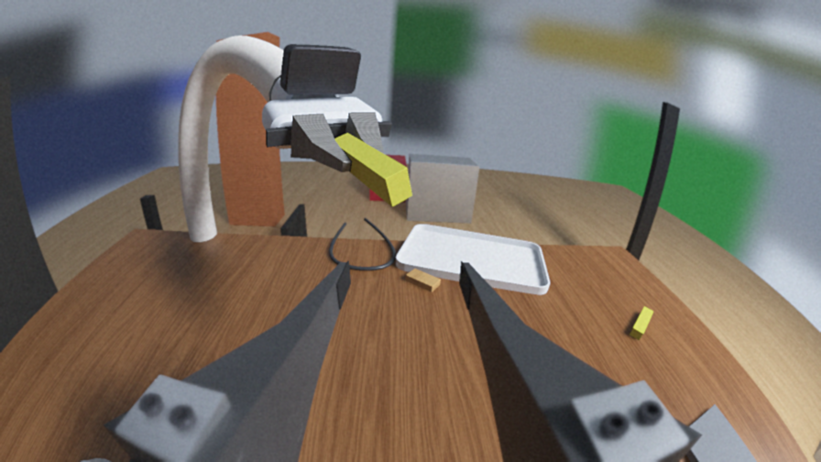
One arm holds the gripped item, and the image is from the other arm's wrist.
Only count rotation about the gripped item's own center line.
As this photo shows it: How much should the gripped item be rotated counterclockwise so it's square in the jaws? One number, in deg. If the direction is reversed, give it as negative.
-20.6
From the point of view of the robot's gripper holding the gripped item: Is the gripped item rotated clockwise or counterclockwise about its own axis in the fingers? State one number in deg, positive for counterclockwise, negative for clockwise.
-20.6
